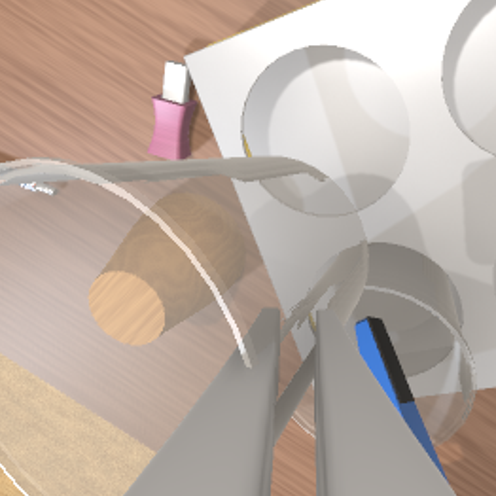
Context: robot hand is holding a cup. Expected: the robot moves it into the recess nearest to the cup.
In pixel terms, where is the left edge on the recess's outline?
[241, 131]

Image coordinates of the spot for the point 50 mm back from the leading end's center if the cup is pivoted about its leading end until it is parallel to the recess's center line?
[215, 342]

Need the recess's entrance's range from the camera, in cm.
22.7 cm

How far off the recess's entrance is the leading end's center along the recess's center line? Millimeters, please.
Hard to tell at this size: about 66 to 90 mm. A closer look would help.

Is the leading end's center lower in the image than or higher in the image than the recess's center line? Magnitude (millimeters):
Lower, 17.8 mm

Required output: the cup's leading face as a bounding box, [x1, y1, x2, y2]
[200, 156, 368, 336]

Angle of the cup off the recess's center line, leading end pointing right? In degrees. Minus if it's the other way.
12

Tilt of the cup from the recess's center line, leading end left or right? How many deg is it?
Right, 12 degrees

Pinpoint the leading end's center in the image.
[278, 250]

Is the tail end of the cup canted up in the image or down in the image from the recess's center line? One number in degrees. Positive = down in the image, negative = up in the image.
-5

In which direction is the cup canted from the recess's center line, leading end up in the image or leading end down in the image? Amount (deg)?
Down, 5 degrees

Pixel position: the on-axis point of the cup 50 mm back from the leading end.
[173, 314]

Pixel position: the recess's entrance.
[322, 136]

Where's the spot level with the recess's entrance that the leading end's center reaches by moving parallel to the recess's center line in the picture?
[327, 180]

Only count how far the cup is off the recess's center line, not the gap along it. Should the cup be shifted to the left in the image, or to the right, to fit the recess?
It should be shifted to the left.

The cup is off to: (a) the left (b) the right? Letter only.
b

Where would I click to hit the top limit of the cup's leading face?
[282, 156]

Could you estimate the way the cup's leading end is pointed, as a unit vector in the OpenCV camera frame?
[0.44, -0.28, 0.85]
